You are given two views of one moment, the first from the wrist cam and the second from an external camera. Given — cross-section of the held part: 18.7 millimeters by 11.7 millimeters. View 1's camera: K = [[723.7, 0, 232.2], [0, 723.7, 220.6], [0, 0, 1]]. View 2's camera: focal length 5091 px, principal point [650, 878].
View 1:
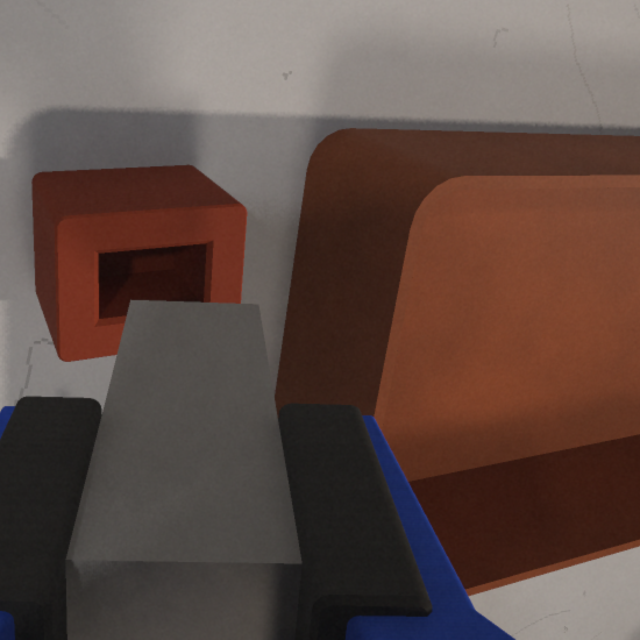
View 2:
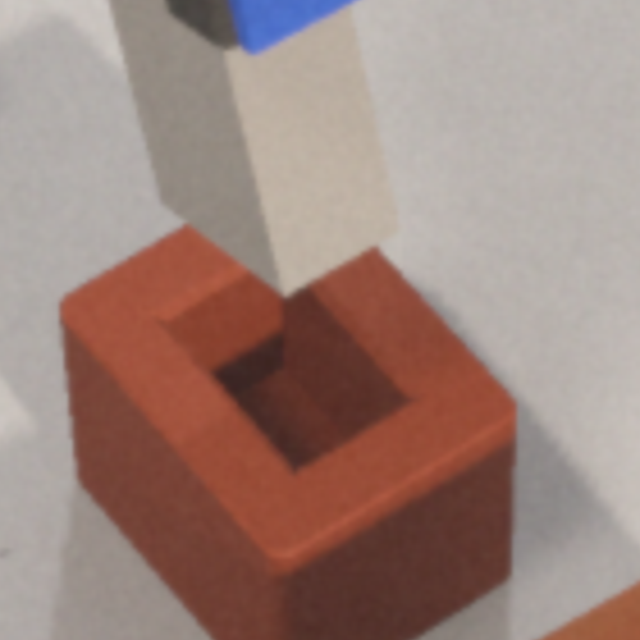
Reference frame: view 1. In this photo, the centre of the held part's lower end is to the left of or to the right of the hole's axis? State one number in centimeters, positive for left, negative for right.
0.00
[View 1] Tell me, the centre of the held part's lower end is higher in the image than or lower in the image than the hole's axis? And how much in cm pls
0.02 cm lower
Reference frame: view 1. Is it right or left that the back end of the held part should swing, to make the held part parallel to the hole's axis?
Right
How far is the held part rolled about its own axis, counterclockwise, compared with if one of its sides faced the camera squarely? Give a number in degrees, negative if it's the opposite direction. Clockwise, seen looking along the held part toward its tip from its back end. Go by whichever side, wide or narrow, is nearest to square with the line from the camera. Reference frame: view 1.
0
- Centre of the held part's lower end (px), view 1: [193, 338]
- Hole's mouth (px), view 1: [154, 282]
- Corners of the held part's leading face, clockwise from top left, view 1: [130, 299], [258, 304], [253, 375], [129, 371]
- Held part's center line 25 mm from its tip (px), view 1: [189, 436]
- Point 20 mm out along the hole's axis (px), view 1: [193, 337]
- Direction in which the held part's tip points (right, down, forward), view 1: [-0.03, -0.30, 0.95]
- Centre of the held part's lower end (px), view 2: [280, 217]
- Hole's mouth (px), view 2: [287, 354]
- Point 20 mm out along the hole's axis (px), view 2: [282, 216]
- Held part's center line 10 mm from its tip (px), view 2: [255, 118]
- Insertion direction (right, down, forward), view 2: [-0.04, 0.48, 0.87]
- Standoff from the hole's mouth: 2.00 cm
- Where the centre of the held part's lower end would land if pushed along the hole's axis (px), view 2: [285, 356]
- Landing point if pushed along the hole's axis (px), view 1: [154, 283]
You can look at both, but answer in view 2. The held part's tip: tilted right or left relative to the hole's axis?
Right
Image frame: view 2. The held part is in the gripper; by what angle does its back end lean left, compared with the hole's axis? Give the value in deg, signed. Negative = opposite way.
10
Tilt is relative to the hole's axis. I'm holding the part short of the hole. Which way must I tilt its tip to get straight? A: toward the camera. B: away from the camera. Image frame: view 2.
B
